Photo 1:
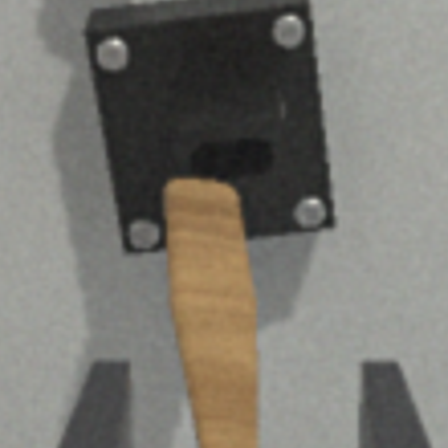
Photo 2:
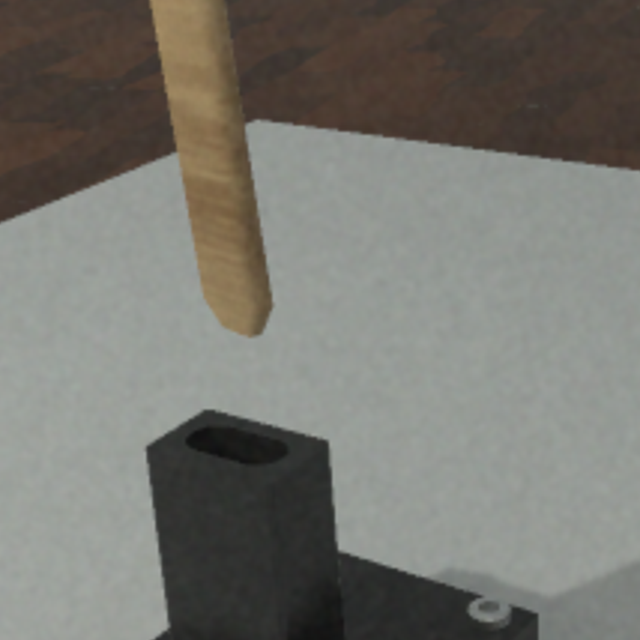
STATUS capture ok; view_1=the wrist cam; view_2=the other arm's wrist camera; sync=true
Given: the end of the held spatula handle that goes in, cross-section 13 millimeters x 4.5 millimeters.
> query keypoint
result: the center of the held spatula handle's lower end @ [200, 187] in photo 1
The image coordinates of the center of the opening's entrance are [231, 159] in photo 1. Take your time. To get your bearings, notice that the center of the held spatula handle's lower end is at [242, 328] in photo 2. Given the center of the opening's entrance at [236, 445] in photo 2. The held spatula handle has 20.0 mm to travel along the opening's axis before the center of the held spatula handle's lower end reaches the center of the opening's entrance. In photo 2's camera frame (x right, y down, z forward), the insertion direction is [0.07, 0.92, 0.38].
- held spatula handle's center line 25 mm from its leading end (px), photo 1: [205, 235]
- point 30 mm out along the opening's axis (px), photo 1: [233, 218]
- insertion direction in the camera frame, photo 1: [-0.03, -0.41, 0.91]
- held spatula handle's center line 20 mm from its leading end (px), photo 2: [218, 185]
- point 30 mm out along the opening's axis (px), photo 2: [215, 245]
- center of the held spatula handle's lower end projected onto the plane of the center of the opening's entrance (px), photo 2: [255, 461]
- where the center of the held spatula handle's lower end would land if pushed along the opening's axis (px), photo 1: [201, 150]
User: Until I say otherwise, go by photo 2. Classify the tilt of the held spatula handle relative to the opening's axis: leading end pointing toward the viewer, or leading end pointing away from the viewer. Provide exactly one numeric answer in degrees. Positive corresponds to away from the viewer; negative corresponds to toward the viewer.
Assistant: 0
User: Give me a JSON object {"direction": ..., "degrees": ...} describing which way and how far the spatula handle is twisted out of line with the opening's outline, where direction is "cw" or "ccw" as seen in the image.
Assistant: {"direction": "cw", "degrees": 16}
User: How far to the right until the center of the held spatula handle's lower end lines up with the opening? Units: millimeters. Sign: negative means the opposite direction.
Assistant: -2
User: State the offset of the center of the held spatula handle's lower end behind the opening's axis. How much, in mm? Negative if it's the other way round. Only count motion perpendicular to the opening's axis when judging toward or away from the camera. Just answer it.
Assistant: -6
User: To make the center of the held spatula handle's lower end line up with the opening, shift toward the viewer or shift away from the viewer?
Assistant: away
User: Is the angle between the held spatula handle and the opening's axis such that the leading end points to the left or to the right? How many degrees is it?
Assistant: 4° right
